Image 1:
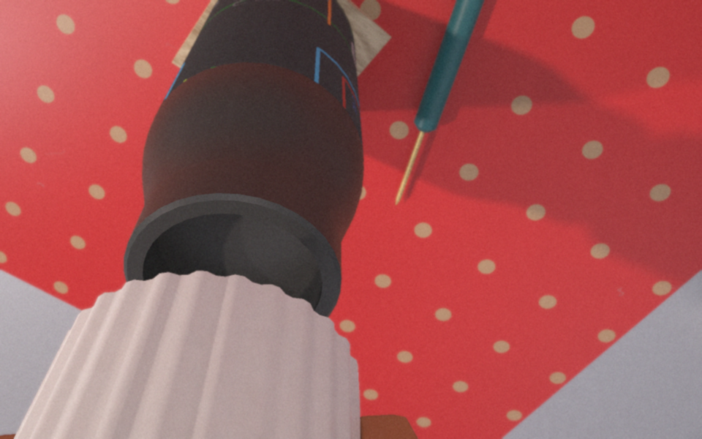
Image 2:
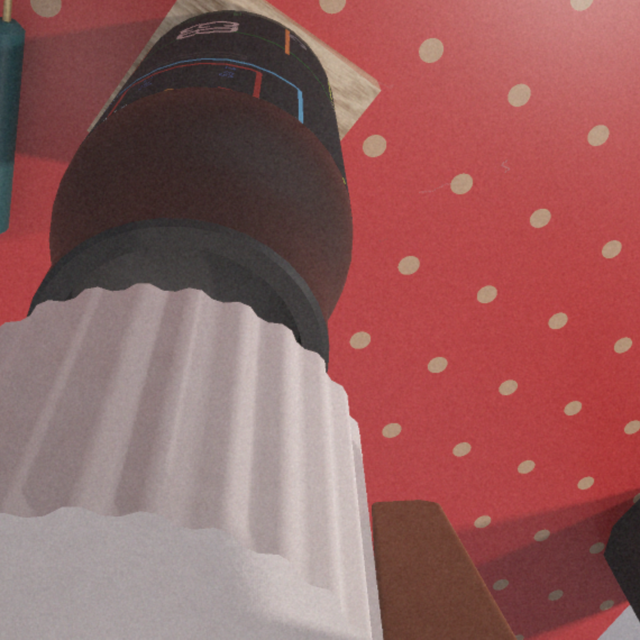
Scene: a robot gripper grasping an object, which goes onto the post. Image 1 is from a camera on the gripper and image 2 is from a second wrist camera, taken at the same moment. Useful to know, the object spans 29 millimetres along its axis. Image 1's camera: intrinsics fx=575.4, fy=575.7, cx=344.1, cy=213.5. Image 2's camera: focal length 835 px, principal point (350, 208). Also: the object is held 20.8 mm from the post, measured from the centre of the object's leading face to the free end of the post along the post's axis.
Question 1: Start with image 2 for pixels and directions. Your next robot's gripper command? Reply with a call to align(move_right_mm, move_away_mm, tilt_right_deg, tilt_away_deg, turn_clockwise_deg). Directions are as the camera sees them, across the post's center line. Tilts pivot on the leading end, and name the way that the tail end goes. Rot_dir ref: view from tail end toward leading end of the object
align(0.0, 0.3, -1, -1, 0)
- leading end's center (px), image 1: (214, 380)
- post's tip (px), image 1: (233, 284)
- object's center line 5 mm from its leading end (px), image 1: (208, 408)
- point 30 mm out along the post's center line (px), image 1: (203, 433)
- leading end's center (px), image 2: (154, 464)
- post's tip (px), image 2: (178, 359)
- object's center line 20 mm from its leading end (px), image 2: (119, 627)
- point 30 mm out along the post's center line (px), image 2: (139, 531)
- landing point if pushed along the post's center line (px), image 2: (178, 357)
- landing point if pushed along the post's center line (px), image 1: (233, 285)
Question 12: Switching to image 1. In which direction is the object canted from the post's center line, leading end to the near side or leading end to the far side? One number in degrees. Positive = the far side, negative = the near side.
1
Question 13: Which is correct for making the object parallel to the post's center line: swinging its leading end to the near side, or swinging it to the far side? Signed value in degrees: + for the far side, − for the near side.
-1
